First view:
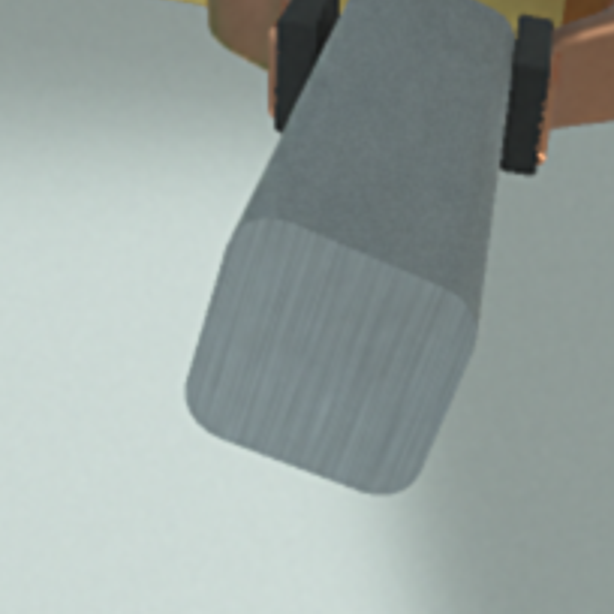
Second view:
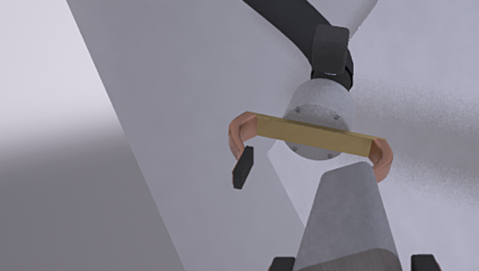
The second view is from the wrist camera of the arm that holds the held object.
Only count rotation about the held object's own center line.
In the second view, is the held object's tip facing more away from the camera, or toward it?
Away

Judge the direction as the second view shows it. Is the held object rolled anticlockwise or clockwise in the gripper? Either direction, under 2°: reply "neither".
Anticlockwise

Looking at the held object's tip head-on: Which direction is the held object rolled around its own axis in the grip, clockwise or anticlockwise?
Clockwise
